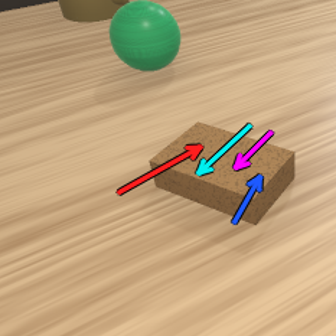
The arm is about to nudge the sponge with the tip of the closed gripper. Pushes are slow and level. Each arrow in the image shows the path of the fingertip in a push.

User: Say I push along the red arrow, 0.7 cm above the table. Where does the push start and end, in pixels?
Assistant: From (119, 192) to (200, 147)

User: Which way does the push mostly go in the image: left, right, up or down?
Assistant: right

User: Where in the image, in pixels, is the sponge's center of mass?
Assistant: (224, 169)

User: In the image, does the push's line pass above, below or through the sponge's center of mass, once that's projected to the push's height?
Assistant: Above it

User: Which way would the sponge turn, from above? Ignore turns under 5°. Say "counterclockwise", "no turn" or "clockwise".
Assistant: clockwise
